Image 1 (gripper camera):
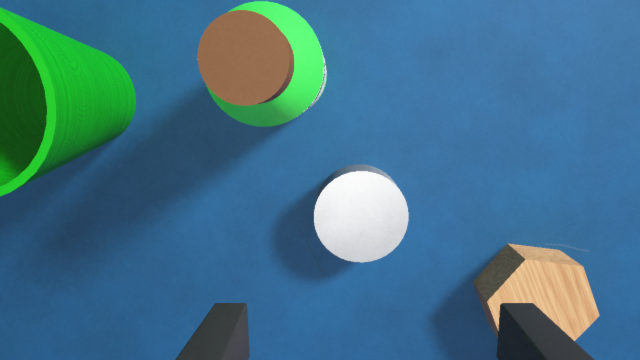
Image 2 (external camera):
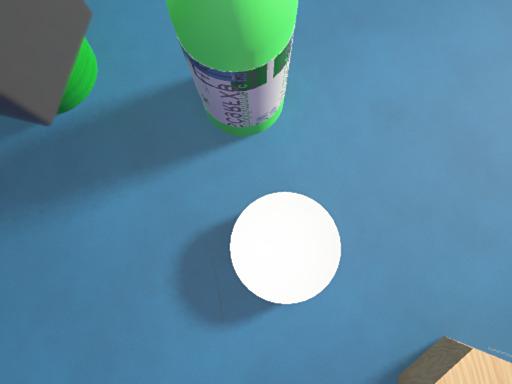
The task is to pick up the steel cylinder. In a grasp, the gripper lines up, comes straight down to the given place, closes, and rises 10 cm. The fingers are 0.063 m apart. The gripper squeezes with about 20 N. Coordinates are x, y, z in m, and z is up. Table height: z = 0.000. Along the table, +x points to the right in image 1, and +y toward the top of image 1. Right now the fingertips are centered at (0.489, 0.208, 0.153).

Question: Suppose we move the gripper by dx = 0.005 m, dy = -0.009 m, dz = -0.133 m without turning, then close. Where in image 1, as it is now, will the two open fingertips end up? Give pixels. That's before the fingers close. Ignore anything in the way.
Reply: (304, 217) and (417, 216)

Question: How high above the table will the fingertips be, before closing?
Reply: 0.020 m

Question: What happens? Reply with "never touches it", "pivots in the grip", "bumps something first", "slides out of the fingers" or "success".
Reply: success

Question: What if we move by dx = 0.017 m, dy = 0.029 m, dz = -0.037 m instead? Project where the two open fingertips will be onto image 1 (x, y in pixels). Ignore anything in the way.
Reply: (320, 189) and (517, 187)

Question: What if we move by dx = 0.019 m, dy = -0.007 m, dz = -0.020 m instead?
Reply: (325, 318) and (538, 318)

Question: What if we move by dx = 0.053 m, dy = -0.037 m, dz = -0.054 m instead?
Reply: (413, 345) and (578, 345)

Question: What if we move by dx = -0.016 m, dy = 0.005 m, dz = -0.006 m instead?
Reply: (193, 299) and (429, 299)

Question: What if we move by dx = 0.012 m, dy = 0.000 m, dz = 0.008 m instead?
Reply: (292, 348) and (562, 349)
